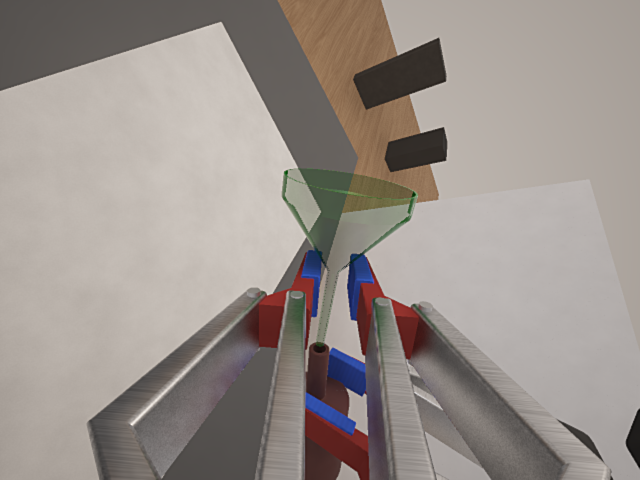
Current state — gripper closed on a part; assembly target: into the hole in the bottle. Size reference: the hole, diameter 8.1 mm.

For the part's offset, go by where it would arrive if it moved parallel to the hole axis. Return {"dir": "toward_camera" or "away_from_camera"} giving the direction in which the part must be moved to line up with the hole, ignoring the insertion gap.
{"dir": "away_from_camera"}
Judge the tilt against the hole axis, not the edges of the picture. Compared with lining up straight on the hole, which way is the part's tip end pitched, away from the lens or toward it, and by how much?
Away from the lens, 3°
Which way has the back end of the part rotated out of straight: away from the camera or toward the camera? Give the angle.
Toward the camera, 3°
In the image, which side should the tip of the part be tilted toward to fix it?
Right
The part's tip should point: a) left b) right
b
